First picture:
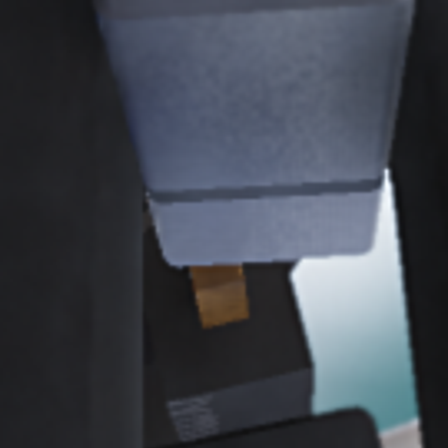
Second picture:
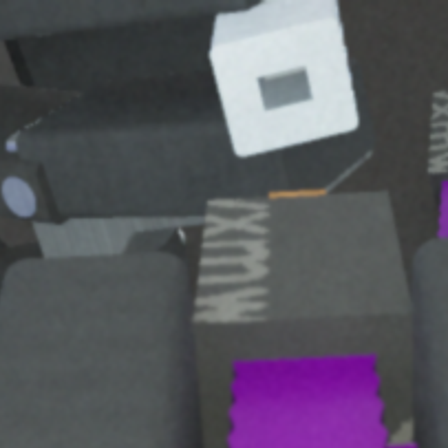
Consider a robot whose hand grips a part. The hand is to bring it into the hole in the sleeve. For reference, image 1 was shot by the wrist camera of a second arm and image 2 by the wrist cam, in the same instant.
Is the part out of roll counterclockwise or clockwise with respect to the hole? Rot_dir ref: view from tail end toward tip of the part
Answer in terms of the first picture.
clockwise
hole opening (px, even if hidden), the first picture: (263, 144)
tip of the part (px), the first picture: (211, 251)
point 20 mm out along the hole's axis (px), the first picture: (269, 246)
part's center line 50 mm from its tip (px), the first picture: (237, 397)
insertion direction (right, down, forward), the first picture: [-0.04, -0.26, -0.96]
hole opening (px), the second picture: (285, 88)
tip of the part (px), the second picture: (298, 208)
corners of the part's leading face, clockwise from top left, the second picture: (269, 192), (325, 189), (326, 225), (271, 228)
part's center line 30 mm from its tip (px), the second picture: (305, 399)
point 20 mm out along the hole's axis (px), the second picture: (286, 164)
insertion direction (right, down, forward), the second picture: [0.02, -0.54, 0.84]
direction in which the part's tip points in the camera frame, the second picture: [0.02, -0.54, 0.84]
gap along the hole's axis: 21 mm
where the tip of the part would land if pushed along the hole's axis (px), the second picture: (294, 125)
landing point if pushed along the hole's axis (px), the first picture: (192, 146)
